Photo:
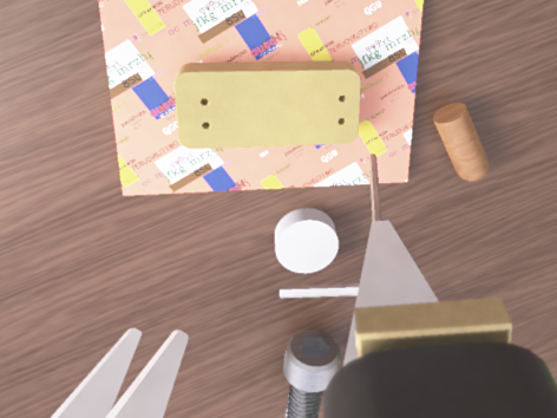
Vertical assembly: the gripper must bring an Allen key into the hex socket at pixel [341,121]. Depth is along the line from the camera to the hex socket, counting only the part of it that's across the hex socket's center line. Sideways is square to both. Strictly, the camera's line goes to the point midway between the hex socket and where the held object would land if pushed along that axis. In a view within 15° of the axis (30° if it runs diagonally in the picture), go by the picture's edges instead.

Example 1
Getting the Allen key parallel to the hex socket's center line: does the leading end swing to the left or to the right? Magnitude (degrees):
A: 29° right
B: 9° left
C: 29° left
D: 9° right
B

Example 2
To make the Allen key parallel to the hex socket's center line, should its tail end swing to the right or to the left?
Right

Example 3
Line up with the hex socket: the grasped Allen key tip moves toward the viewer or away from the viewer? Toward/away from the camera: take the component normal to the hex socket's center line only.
Away

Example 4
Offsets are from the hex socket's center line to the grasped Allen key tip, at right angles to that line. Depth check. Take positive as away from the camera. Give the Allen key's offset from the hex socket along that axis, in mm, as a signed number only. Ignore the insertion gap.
-1.8

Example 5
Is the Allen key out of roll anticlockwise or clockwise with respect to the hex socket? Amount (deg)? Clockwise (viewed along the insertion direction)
Can't tell exactly from this view: somewhere between 15° clockwise and 32° anticlockwise. I'd look again from closer, or from another side.

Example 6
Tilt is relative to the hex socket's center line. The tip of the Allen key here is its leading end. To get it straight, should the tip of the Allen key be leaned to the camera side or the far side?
Lean it 4° to the camera side.

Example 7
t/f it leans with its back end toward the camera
true

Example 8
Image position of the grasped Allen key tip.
(372, 156)

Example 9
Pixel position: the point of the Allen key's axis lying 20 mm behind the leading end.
(374, 181)

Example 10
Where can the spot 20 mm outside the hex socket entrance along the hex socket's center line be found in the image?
(348, 139)

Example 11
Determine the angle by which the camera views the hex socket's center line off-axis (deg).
25

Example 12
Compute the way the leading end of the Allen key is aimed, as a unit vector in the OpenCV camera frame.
[0.02, -0.36, 0.93]

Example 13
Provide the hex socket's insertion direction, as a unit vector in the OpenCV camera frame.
[-0.15, -0.37, 0.92]

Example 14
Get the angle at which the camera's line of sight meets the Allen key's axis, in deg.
27

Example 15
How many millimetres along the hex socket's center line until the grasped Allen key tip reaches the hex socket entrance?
44.3 mm

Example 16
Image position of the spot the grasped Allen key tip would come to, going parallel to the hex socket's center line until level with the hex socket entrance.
(353, 112)

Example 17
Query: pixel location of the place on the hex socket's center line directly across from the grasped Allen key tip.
(358, 166)

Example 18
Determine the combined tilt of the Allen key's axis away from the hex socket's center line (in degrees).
10
